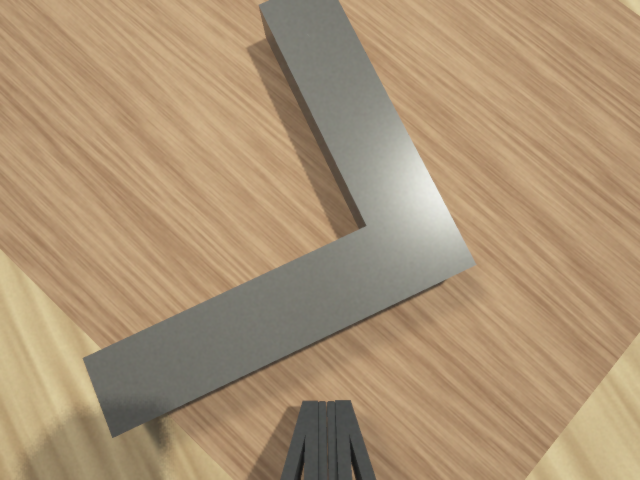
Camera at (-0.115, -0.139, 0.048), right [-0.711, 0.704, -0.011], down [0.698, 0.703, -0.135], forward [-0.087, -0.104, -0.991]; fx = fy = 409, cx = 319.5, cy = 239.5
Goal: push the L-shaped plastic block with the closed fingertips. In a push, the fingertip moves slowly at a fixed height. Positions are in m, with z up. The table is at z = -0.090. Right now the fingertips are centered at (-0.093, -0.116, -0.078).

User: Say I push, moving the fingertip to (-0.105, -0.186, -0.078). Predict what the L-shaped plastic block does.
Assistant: It slides, and turns clockwise by about 35° (seen from above).

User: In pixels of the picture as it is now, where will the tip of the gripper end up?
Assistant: (197, 211)

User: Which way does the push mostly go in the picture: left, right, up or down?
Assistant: up

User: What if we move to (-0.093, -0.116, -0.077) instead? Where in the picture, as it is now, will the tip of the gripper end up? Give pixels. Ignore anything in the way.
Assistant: (326, 408)

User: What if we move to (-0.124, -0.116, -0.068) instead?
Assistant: (407, 333)

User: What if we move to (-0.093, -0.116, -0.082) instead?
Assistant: (326, 403)

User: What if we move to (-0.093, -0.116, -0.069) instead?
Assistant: (326, 416)
